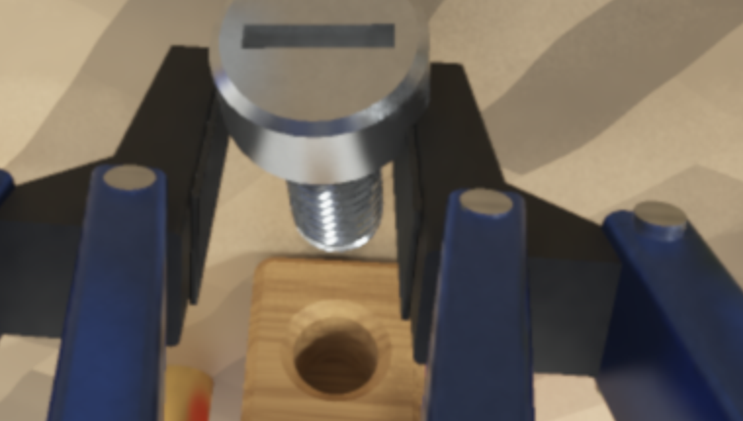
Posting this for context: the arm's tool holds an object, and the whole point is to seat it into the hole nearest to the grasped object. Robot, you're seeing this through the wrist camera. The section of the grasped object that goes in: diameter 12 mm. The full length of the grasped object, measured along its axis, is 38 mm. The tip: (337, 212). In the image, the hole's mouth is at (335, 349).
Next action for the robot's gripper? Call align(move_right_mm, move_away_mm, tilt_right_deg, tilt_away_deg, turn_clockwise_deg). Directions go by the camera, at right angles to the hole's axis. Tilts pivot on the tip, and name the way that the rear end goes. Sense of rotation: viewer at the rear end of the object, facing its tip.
align(0.5, -0.6, 4, 3, 0)
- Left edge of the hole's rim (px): (292, 347)
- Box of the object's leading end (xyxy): [293, 173, 382, 252]
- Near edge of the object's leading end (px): (336, 252)
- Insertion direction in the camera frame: [0.03, 0.52, 0.86]
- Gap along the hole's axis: 40.2 mm
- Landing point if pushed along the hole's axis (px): (332, 346)
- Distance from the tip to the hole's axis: 0.8 mm
